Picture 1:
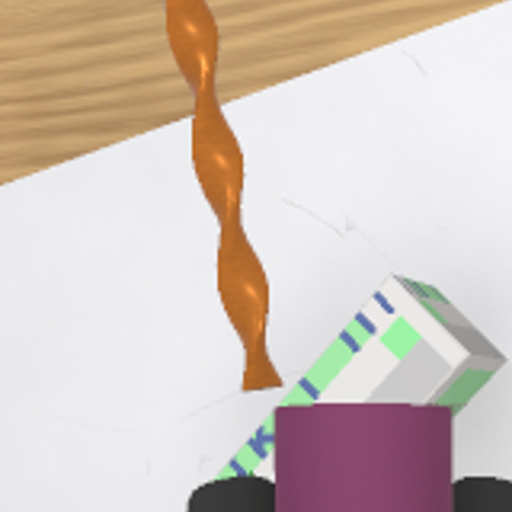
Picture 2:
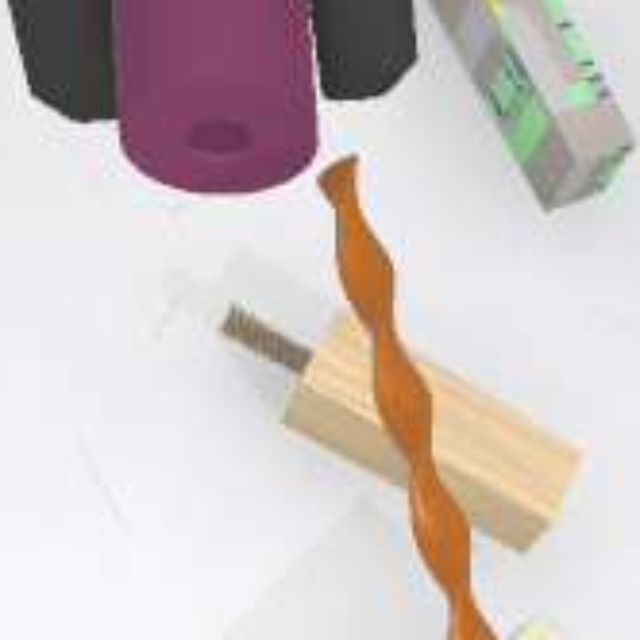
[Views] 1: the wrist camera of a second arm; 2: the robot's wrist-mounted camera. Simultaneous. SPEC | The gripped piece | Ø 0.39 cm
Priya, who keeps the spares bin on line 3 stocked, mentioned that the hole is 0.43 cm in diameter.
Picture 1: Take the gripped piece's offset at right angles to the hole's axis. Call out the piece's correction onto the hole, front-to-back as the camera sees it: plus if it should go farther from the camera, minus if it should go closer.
-2 mm
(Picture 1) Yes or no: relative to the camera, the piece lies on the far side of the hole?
Yes
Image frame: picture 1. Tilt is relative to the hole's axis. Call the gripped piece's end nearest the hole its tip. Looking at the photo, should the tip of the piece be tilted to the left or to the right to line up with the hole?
To the left.
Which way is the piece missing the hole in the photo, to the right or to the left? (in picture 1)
It's missing it to the left.
